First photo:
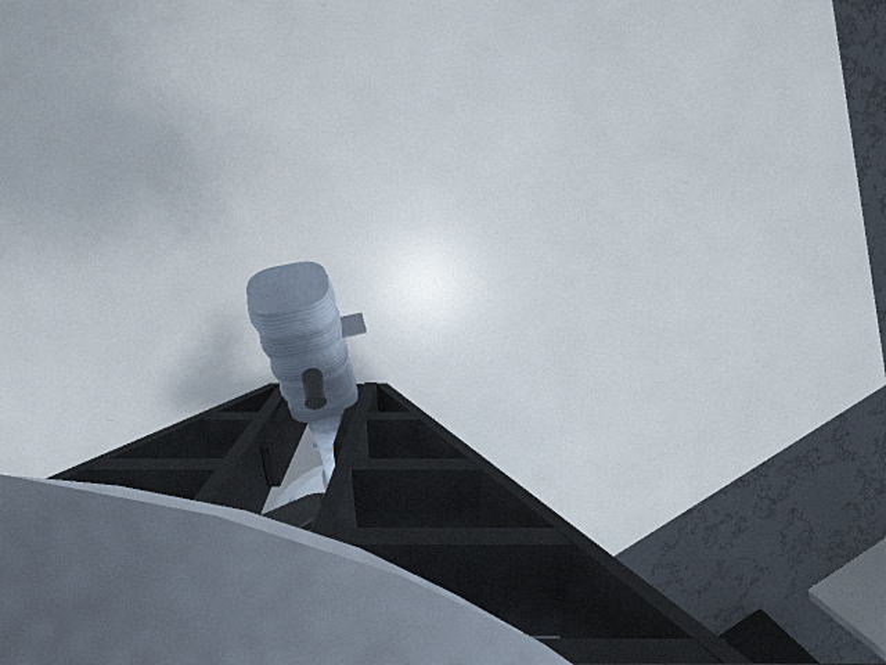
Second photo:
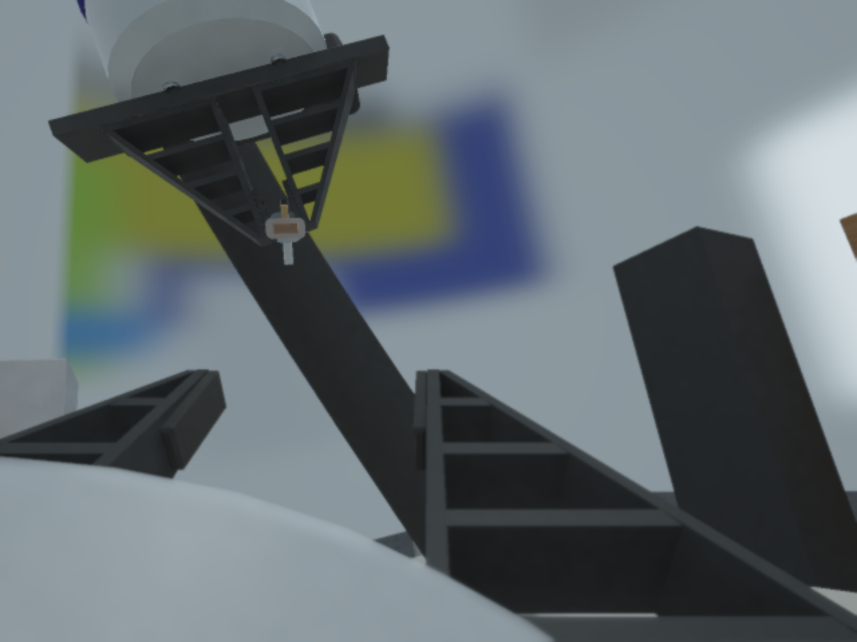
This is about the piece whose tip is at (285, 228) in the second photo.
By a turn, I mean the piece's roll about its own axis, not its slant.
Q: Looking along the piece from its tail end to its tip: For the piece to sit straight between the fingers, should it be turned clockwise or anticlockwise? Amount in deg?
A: clockwise, 17°
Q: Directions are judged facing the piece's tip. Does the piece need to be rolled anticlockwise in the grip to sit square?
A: yes
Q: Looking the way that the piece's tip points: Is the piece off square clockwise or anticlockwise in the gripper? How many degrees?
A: anticlockwise, 17°
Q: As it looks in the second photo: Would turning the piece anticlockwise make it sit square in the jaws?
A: yes
